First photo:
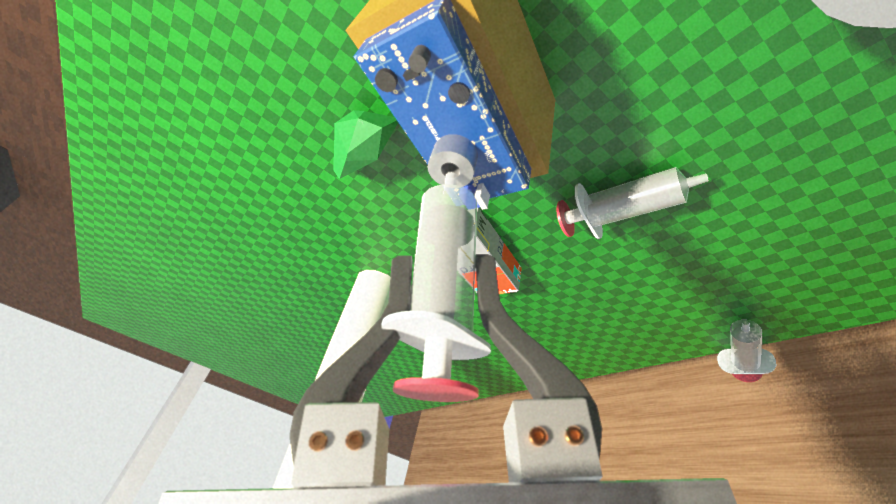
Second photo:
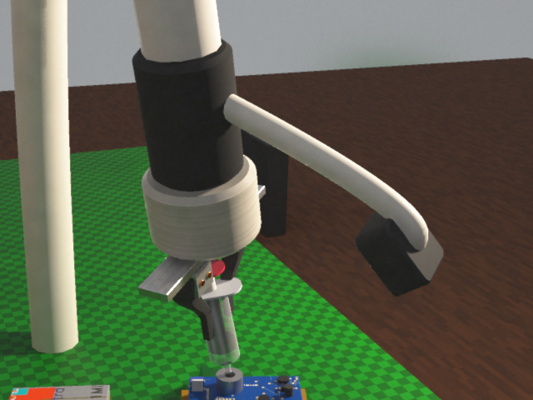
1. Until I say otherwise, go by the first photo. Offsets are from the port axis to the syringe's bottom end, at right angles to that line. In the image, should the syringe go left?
Yes

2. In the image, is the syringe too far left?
No

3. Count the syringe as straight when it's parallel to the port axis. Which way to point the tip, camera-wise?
Away from the camera.

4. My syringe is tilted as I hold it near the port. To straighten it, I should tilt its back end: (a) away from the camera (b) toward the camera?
b

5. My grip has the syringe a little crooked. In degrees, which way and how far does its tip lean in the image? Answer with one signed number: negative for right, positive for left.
10°

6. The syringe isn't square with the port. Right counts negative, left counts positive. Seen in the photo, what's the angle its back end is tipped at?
-10°
